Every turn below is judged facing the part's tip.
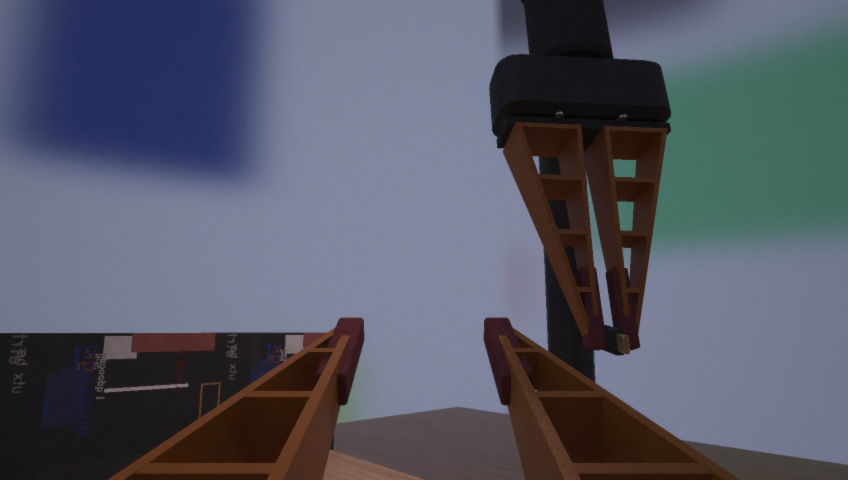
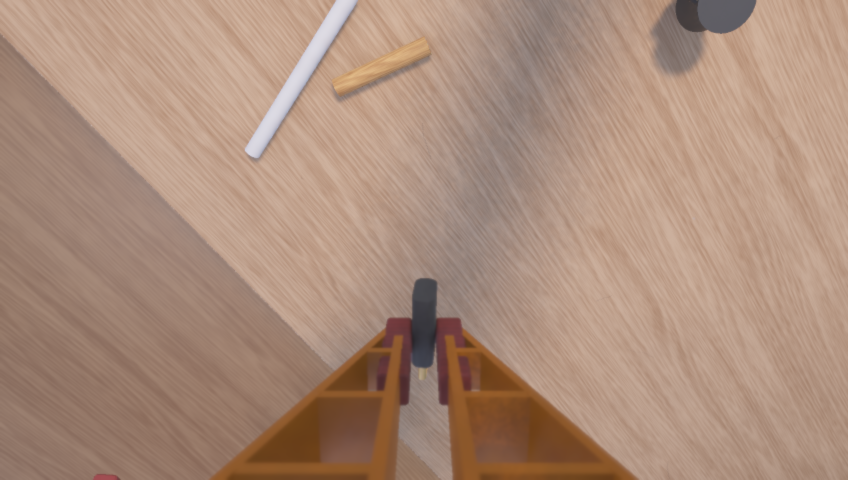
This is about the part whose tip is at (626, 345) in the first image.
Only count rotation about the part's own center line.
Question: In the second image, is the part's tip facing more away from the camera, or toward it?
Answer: Away

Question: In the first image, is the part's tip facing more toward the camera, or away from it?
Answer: Toward
